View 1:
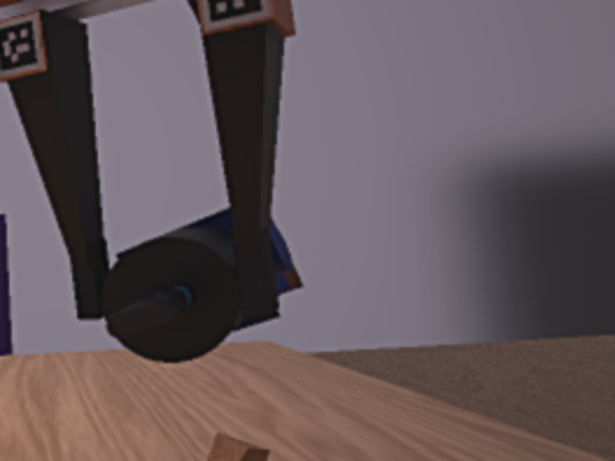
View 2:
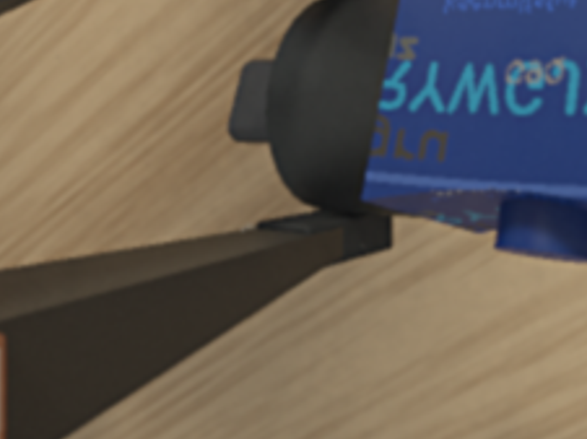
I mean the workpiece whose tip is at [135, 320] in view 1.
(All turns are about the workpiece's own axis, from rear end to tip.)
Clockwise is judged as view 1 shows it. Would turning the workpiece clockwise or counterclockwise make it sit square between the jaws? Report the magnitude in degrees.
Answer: clockwise, 17°

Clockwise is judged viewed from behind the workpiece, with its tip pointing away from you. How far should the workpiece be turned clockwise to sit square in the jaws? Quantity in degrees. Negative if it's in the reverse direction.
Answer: -17

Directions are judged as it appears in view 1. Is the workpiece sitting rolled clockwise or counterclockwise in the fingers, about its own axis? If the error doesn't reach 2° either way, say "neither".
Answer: counterclockwise
